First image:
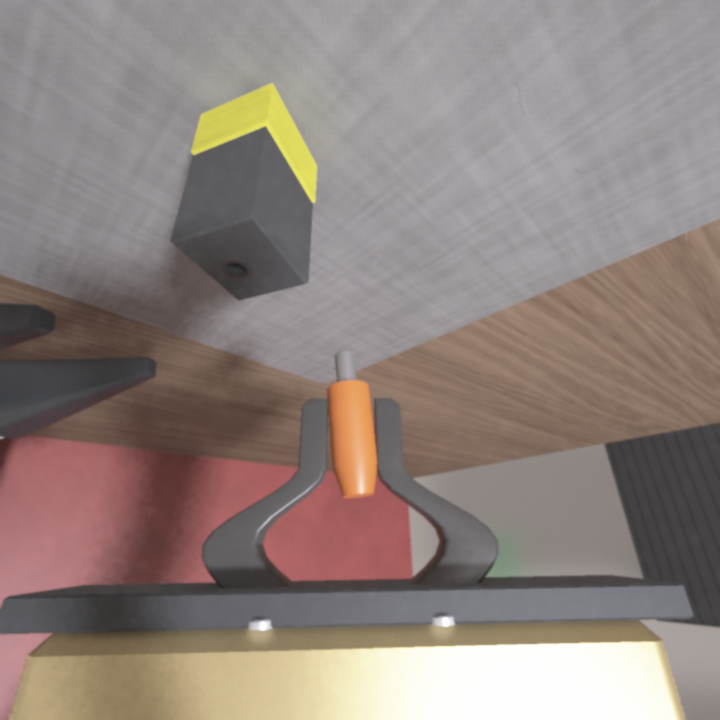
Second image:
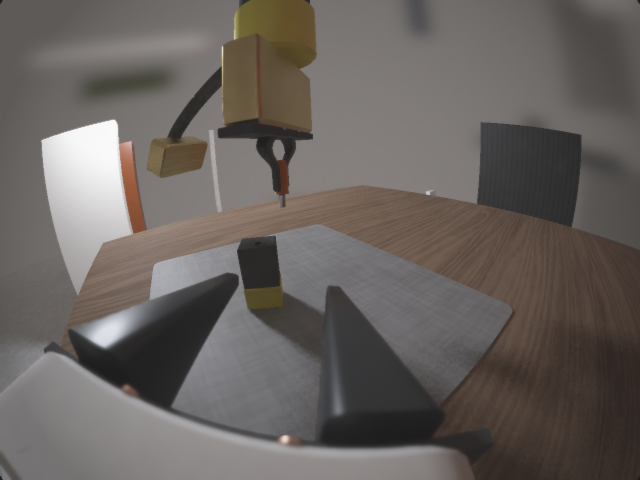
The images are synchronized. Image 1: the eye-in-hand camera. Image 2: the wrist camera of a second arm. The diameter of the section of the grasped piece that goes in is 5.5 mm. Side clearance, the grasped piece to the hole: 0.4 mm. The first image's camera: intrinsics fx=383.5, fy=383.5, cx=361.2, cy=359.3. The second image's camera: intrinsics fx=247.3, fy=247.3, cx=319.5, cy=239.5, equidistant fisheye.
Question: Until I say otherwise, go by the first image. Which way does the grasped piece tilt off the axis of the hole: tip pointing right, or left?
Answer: left

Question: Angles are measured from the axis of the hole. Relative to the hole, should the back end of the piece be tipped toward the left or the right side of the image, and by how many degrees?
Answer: Toward the left side, 5 degrees

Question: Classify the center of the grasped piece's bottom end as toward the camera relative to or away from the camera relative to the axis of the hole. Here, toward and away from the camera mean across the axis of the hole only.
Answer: away

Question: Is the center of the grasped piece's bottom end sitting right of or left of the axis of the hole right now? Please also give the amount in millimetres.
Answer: 31.5 mm right

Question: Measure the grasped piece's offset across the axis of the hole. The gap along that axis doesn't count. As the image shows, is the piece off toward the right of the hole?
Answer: Yes
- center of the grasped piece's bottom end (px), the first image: [344, 352]
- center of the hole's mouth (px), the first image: [236, 270]
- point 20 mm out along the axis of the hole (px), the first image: [226, 331]
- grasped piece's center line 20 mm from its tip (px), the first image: [350, 420]
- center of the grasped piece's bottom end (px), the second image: [282, 207]
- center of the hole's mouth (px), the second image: [257, 243]
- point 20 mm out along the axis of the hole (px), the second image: [254, 217]
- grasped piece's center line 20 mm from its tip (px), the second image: [281, 183]
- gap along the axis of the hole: 20.7 mm
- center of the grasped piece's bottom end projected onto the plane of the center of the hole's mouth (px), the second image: [284, 231]
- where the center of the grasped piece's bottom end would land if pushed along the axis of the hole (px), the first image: [344, 292]
